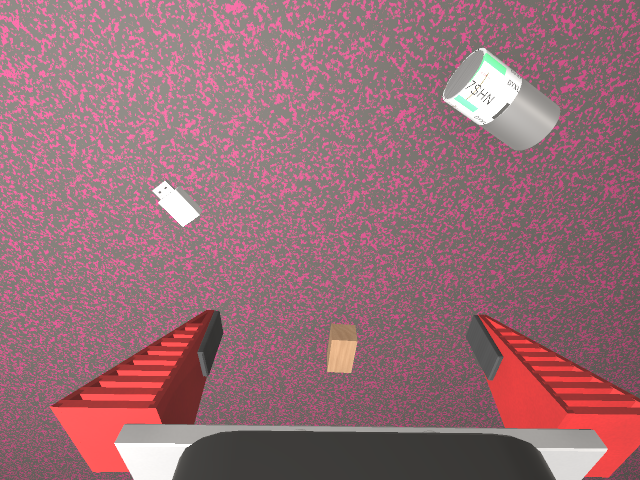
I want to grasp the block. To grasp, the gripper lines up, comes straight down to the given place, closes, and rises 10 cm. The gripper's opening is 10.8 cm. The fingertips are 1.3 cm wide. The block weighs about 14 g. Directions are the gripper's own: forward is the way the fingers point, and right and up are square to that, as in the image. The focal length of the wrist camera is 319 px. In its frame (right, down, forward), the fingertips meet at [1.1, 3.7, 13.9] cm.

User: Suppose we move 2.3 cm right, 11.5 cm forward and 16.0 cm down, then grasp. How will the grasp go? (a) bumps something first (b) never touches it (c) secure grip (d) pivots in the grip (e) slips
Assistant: c
